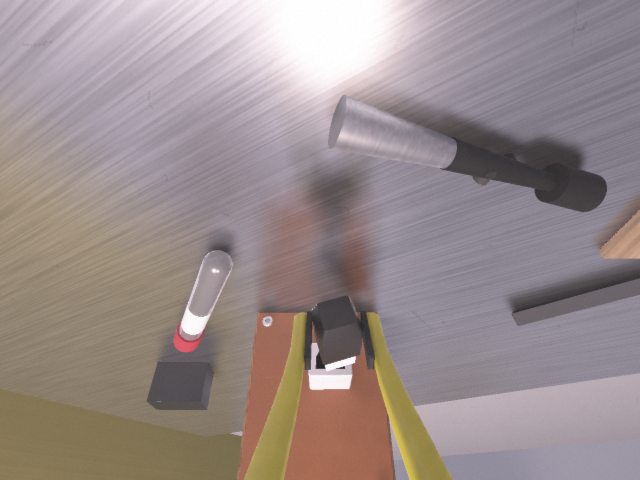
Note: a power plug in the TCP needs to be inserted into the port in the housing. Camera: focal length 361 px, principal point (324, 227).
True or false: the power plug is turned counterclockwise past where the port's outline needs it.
True
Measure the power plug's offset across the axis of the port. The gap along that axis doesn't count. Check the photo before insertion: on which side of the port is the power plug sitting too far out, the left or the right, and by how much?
The right, 3 mm
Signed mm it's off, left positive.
-3 mm
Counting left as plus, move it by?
3 mm
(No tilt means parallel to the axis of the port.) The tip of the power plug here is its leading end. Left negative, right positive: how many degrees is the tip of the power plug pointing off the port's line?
3°
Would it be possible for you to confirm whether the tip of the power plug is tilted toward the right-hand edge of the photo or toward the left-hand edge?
It is tilted toward the right-hand edge.
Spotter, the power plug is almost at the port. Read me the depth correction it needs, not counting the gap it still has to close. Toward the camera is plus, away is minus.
-2 mm
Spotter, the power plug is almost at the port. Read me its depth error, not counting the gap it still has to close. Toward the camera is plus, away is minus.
+2 mm
